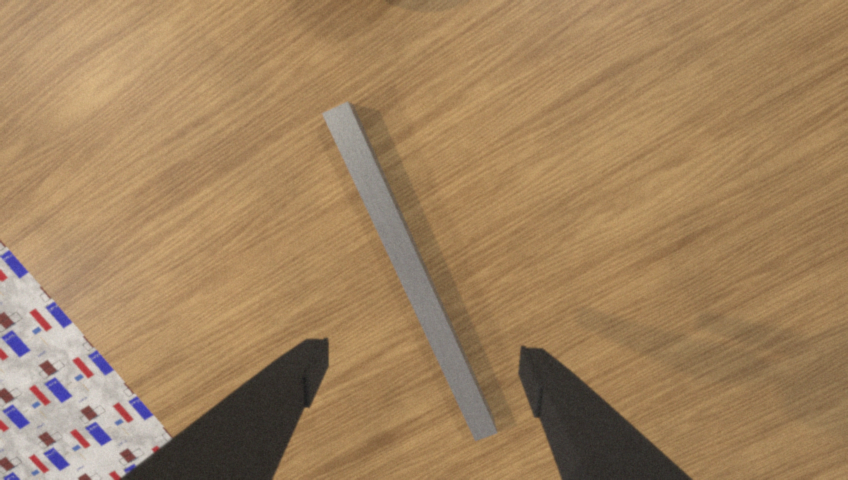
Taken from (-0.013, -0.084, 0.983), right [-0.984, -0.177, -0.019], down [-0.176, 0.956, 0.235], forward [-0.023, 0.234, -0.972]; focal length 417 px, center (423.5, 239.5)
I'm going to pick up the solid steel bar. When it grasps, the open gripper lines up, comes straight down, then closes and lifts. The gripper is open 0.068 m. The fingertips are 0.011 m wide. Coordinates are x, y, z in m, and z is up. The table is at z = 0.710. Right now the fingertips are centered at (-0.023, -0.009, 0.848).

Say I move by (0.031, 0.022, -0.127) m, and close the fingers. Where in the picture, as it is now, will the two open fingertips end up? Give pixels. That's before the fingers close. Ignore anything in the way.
(324, 279) and (427, 283)

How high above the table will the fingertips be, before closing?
0.011 m

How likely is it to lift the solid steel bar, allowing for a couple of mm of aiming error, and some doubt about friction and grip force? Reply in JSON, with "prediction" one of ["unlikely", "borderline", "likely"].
{"prediction": "unlikely"}
